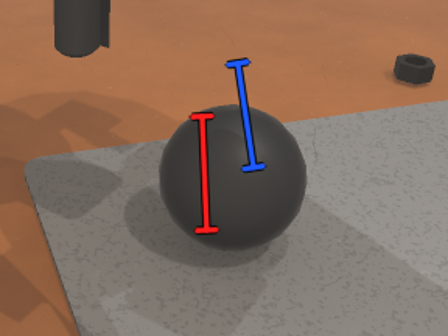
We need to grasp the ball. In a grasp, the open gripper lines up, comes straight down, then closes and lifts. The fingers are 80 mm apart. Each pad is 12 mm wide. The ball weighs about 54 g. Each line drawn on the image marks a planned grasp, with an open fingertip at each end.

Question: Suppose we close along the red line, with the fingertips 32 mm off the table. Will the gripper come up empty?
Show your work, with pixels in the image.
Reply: Open fingertips: (206, 230) and (202, 116)
Way in: clear.
The fingers overlap it by 23 mm from their tips.
Width at the pads: 52 mm
Once gripped, the pads press on it about 15° from head-on.
Weight: about 54 g
Center of mass: (231, 177), 11 mm horizontally from the middle of where it's gripped
The pads can hold that.
Answer: No
